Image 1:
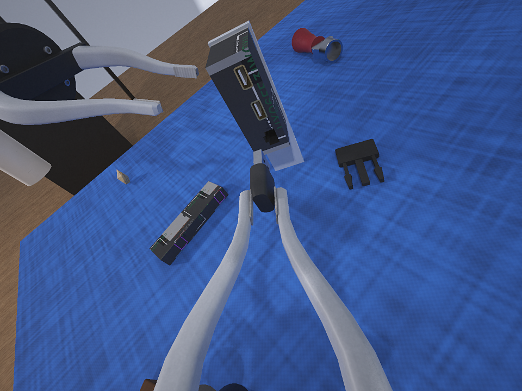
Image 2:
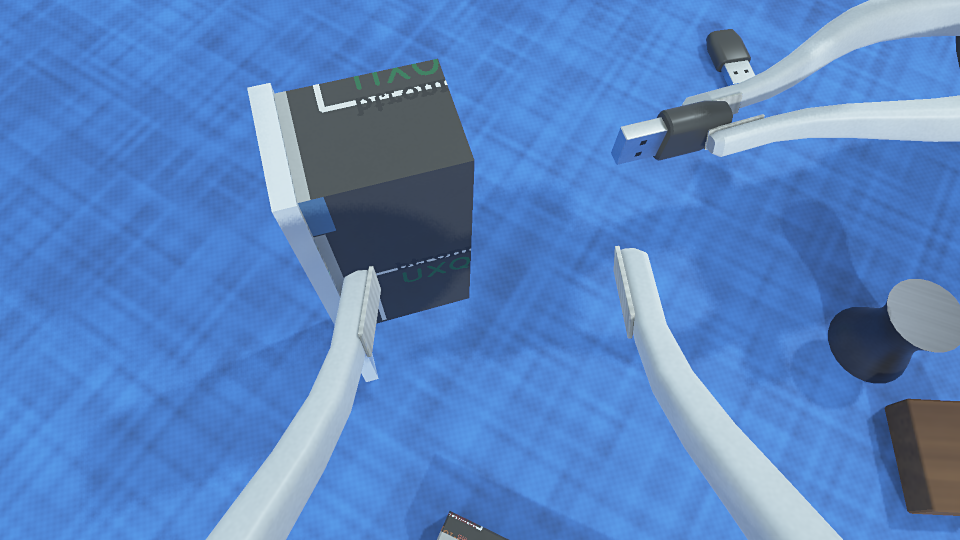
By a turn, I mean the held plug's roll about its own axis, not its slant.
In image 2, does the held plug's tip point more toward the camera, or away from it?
toward

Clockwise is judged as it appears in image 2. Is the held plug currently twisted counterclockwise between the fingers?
no
